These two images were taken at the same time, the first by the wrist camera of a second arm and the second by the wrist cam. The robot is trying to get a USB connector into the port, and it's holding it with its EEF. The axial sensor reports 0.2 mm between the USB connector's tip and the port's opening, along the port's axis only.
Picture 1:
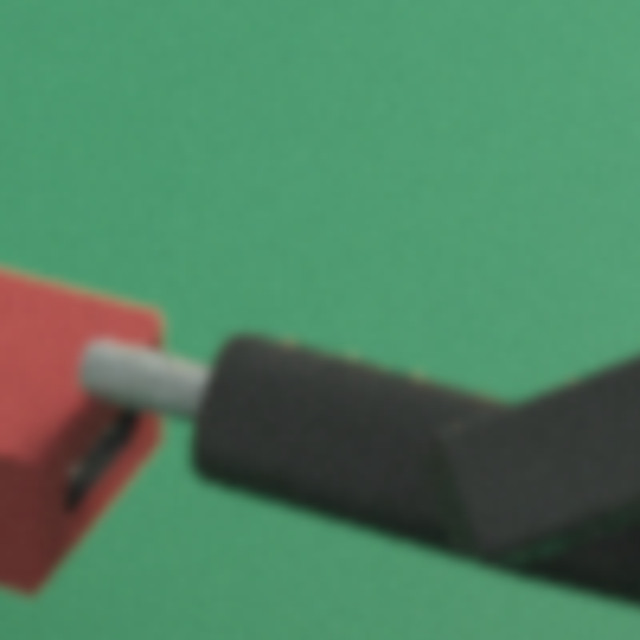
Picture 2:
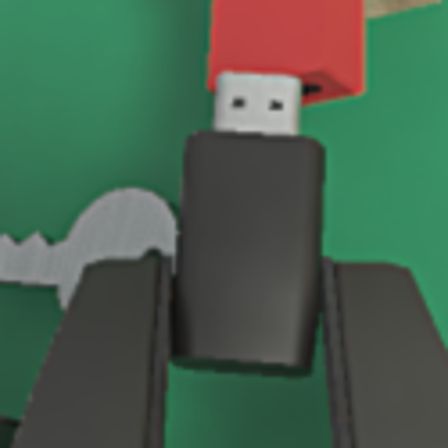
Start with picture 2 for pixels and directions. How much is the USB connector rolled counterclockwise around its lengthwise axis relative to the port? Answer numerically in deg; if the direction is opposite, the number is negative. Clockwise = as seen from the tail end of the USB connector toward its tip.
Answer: -35
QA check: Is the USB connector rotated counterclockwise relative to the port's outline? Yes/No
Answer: No
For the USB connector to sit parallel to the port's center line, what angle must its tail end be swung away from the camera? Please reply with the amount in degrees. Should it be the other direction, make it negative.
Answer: -1
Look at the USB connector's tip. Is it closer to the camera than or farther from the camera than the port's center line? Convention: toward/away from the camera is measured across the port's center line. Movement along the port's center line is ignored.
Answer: closer
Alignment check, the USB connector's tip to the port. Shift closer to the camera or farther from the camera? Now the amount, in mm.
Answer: 4.1 mm farther
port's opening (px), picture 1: [104, 454]
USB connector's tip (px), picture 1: [109, 369]
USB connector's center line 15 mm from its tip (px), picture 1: [406, 455]
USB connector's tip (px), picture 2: [259, 78]
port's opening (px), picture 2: [284, 93]
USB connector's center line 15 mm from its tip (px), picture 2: [250, 223]
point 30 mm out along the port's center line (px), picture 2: [272, 393]
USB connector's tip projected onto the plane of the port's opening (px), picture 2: [259, 76]
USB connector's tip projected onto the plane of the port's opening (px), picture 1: [105, 368]
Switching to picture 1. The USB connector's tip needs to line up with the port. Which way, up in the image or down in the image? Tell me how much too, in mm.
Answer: 3.9 mm down
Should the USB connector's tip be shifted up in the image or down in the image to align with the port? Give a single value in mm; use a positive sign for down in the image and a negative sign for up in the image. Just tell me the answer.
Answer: 3.9
